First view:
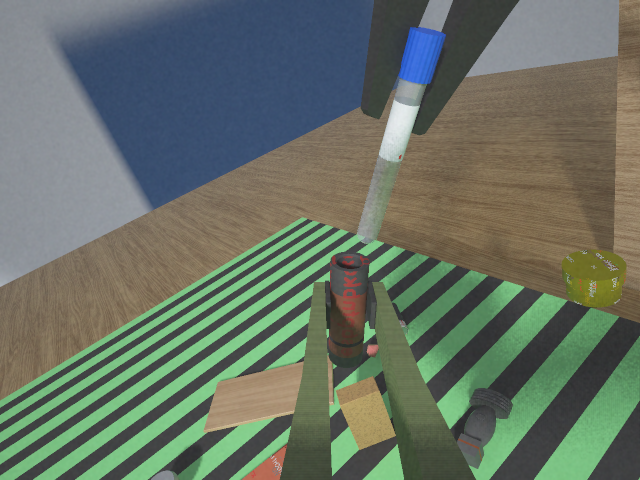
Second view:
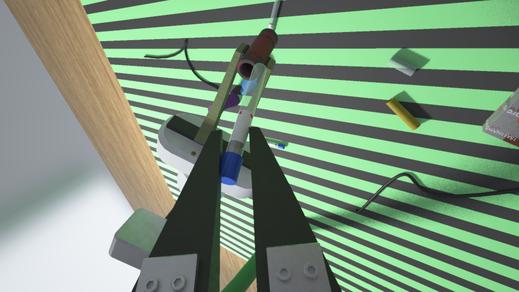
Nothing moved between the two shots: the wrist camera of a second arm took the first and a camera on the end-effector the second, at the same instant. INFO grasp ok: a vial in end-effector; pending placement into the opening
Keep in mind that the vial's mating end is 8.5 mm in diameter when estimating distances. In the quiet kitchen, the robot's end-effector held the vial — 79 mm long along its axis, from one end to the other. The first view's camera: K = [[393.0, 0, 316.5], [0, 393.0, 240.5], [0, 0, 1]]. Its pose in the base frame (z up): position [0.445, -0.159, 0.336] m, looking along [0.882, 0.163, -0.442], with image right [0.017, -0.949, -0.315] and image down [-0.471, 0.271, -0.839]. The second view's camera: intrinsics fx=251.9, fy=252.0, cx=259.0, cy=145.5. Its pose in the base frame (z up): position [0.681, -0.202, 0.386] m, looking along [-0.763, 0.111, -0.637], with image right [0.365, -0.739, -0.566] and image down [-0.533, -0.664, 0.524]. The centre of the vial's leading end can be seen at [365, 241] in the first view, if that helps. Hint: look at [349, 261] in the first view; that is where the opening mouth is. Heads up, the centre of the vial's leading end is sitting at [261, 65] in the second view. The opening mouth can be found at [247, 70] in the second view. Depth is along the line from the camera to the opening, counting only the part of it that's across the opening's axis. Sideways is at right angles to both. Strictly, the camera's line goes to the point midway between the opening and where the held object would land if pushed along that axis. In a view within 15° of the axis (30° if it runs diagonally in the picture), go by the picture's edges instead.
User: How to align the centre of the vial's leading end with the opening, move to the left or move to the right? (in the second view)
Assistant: left
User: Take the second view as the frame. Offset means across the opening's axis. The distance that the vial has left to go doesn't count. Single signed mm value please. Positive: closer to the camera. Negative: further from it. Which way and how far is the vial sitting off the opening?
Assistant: 11.4
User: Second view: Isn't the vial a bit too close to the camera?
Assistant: Yes
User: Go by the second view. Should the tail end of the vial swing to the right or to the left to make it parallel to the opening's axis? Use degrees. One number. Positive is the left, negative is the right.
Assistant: 10
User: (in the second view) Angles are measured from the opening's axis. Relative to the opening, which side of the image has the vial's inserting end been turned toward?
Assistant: Left
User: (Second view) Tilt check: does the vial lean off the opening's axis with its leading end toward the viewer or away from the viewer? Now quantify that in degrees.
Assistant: 9° toward
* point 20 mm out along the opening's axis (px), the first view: [351, 214]
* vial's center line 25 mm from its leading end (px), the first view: [380, 189]
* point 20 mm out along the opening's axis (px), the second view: [236, 87]
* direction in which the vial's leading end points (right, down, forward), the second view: [0.22, -0.85, 0.47]
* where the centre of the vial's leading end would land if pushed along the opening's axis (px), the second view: [262, 62]
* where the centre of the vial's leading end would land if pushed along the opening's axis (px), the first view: [364, 248]
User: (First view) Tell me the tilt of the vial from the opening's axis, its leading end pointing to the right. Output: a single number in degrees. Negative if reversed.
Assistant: -10
